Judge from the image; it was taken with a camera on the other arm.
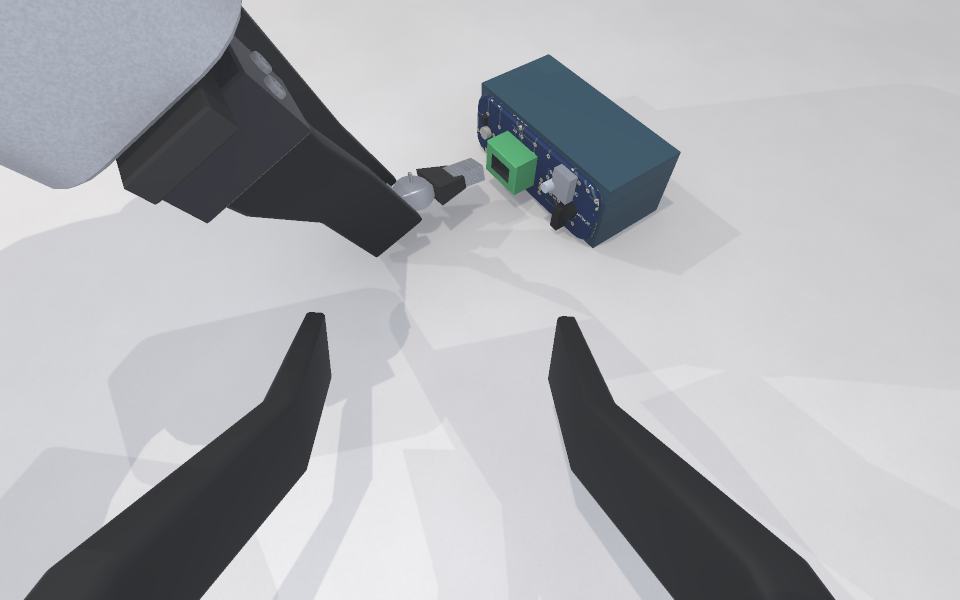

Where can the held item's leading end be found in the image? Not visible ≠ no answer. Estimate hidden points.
(478, 168)
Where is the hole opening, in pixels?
(500, 168)
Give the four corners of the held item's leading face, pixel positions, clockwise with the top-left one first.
(471, 158), (482, 165), (485, 179), (473, 171)
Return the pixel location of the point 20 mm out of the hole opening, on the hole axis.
(451, 192)
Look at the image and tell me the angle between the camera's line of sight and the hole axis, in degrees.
61
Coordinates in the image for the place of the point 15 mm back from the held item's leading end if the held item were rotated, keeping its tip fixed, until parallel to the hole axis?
(441, 186)
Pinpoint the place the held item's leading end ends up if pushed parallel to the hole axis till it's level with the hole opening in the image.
(493, 161)
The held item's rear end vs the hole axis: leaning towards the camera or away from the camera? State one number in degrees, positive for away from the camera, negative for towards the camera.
4
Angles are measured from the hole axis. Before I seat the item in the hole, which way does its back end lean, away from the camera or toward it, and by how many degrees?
Away from the camera, by 4 degrees.
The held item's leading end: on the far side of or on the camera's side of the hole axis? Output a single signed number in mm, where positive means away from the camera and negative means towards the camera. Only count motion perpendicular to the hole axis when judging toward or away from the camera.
2
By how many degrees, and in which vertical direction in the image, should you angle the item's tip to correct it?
5° up
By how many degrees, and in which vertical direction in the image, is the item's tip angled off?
5° down
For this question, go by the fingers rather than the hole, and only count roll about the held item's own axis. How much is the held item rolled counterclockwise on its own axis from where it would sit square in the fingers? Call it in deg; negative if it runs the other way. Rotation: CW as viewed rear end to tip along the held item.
20
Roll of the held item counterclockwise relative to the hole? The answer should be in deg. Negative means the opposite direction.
20
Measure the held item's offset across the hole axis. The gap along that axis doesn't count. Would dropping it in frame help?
Yes
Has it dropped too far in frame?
No
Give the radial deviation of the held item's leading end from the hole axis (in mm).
4
